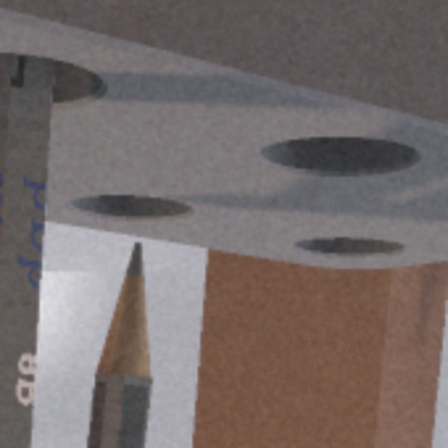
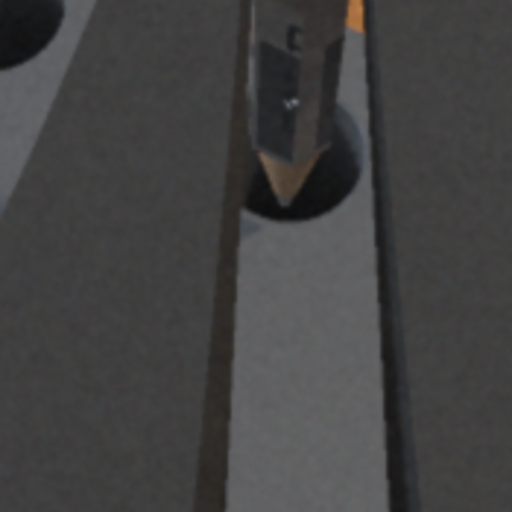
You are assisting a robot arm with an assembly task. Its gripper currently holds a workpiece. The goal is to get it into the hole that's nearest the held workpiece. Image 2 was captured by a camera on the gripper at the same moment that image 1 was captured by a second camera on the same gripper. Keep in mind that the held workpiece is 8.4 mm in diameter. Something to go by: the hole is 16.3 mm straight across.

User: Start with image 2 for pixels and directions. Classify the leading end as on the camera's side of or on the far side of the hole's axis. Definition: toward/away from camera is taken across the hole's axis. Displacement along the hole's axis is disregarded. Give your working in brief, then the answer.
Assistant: Image 2: leading end at (284, 202), hole at (290, 150)
Image 1: leading end at (138, 243), hole at (130, 208)
Let g be the gap along the axis, d the offset away from image 2's camera, and s the offset to the right in image 2
s ≈ -0.7 mm
In image 2 it looks -5.2 mm out along the axis: 0.45 g + 0.89 d = -5.2
In image 1 it looks 4.1 mm out along the axis: 0.98 g + 0.19 d - 0.01 s = 4.1
Solving: g = 5.9 mm, d = -8.8 mm
Final answer: camera's side
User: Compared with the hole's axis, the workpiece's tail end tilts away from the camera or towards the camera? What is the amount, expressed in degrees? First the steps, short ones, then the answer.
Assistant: Leading end at (284, 202)
30 mm back along its center line: (295, 55)
If it were straight, that would be at (280, 50)
The difference has a component of 4.9 px towards the camera
At about 10.22 px/mm, that's 4.9 / 10.22 = 0.5 mm
Its tail end leans asin(0.5 / 30) = 1° that way, so its leading end points away from the camera
Final answer: towards, 1°
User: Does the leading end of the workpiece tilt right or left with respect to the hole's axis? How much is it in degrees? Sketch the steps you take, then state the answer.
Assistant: Leading end at (284, 202)
30 mm back along its center line: (295, 55)
If it were straight, that would be at (280, 50)
The difference has a component of 15.3 px right
At about 11.77 px/mm, that's 15.3 / 11.77 = 1.3 mm
Its tail end leans asin(1.3 / 30) = 2° that way, so its leading end points left
Final answer: left, 2°
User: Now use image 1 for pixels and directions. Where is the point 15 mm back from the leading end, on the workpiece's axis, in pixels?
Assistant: (124, 362)
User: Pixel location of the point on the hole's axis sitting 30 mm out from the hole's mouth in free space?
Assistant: (114, 435)
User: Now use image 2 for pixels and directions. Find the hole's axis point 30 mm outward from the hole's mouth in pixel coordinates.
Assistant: (287, 0)
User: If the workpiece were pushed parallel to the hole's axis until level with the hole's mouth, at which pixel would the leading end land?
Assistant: (285, 226)
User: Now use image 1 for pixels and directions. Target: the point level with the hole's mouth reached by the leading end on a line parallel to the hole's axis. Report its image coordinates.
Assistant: (141, 195)
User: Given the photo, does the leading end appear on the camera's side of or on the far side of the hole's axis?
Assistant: camera's side
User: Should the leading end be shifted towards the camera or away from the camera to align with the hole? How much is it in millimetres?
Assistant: away, 8.7 mm
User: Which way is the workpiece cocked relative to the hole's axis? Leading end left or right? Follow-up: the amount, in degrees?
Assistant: right, 2°
